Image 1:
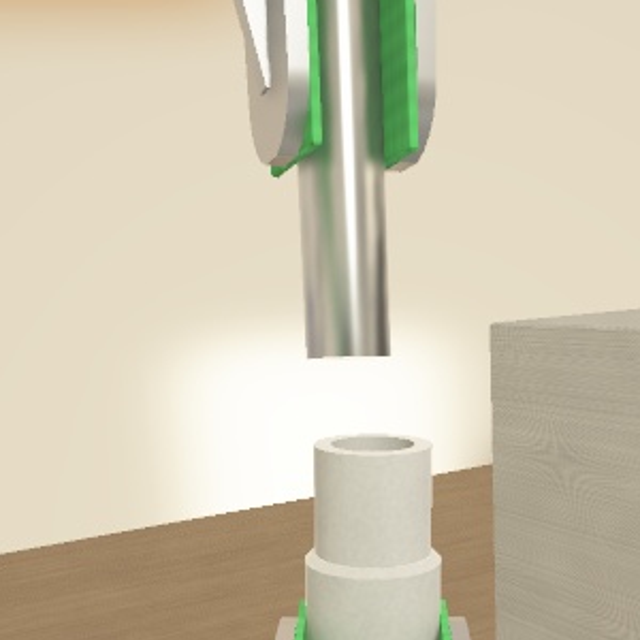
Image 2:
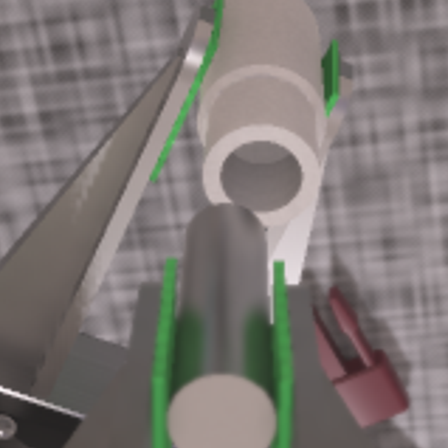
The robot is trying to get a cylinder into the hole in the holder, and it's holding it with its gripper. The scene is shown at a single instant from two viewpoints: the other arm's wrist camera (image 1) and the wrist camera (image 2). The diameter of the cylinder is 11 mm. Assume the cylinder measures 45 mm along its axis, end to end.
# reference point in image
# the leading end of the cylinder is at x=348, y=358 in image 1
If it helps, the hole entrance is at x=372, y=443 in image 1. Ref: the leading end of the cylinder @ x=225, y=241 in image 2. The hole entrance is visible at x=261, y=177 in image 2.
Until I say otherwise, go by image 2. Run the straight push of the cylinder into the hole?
No. Tilt the cylinder's back end 8° to the far side, pivoting on its leading end. Move the cylinder 4.6 mm right and 3.2 mm to the near side. Then slide it straight in.
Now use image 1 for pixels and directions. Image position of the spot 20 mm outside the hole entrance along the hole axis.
x=372, y=292
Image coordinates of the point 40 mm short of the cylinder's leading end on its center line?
x=335, y=26
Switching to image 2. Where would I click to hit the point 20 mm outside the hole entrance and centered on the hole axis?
x=260, y=254
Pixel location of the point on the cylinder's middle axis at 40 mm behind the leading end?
x=222, y=396
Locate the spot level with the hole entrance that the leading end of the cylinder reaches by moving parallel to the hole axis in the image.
x=227, y=195
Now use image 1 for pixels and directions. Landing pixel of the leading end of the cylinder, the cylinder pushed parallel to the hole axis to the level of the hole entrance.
x=349, y=450
